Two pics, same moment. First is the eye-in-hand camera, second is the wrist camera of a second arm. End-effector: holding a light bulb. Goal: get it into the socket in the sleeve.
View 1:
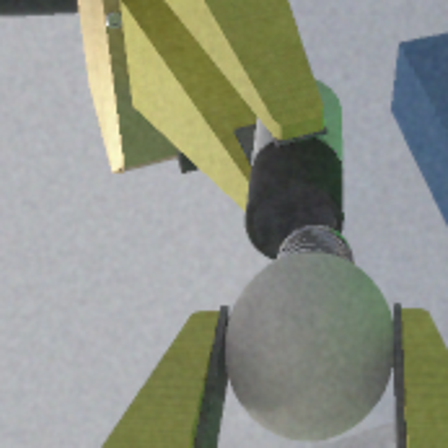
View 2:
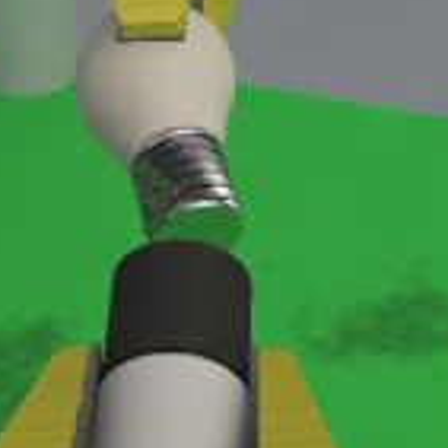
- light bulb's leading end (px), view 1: [315, 262]
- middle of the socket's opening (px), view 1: [294, 223]
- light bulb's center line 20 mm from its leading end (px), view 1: [311, 323]
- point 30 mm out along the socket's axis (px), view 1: [286, 367]
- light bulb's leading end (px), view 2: [196, 237]
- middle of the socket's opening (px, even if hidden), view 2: [182, 280]
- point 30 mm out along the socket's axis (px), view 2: [196, 78]
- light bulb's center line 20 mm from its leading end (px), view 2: [163, 111]
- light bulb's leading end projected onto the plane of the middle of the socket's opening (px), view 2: [193, 298]
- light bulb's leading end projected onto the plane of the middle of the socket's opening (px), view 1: [316, 228]
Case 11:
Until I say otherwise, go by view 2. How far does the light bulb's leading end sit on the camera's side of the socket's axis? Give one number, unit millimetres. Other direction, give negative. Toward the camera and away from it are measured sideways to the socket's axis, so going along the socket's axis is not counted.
-3.3
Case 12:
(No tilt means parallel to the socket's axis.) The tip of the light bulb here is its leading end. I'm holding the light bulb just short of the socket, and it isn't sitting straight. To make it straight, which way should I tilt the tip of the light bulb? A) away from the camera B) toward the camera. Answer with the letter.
A
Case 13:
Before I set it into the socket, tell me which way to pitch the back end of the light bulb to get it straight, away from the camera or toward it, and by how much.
Toward the camera by 2°
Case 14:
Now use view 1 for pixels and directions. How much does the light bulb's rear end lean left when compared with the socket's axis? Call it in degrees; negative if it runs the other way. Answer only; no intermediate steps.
1
